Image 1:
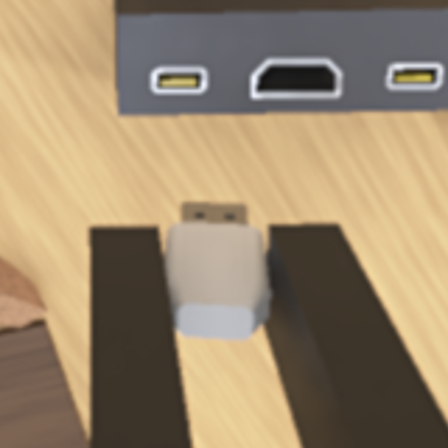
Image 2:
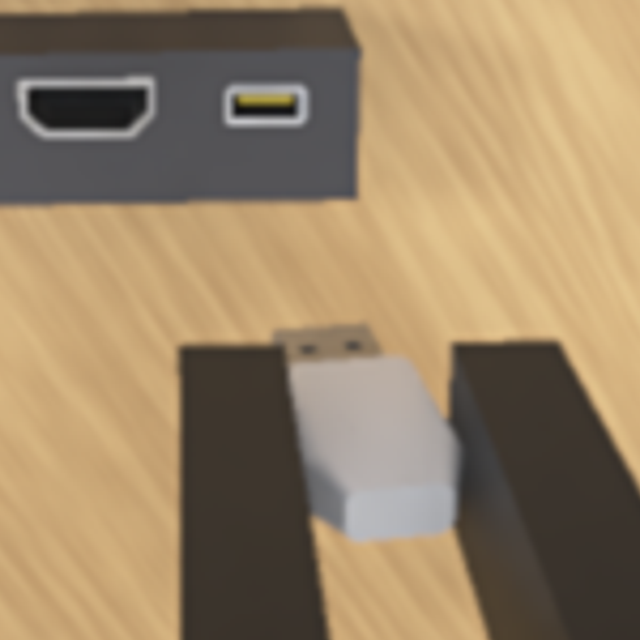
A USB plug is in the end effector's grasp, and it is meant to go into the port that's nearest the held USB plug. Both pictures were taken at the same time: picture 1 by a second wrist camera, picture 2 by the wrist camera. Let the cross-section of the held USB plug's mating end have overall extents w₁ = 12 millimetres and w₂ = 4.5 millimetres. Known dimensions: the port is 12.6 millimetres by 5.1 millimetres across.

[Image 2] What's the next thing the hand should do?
Tilt the USB plug's back end 7 degrees to the left, pivoting on its leading end. Move the USB plug 1 mm to the left and 3 mm toward the viewer. Then guide it straight in.

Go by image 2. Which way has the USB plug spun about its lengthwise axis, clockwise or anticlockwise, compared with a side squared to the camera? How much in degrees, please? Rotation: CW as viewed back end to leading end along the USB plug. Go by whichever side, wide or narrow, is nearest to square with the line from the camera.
23 degrees clockwise
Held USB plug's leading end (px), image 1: (213, 212)
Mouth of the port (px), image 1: (179, 80)
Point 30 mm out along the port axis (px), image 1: (191, 121)
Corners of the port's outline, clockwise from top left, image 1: (156, 72), (202, 71), (202, 88), (156, 89)
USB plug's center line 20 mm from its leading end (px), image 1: (214, 268)
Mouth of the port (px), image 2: (265, 105)
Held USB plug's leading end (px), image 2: (319, 341)
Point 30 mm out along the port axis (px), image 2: (277, 165)
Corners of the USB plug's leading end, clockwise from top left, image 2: (271, 328), (368, 321), (367, 354), (271, 361)
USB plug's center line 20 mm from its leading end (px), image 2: (360, 429)
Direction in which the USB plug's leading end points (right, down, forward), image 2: [-0.11, -0.34, 0.94]
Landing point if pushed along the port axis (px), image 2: (274, 120)
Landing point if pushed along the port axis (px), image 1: (173, 70)

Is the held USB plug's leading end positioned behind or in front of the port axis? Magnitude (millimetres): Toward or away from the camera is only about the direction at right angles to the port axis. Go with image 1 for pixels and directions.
3 mm in front

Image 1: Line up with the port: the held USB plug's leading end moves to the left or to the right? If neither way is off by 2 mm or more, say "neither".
neither

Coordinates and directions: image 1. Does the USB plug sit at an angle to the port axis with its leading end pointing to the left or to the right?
Right

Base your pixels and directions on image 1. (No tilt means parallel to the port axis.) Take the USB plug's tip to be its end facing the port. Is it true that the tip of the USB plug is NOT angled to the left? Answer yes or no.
yes
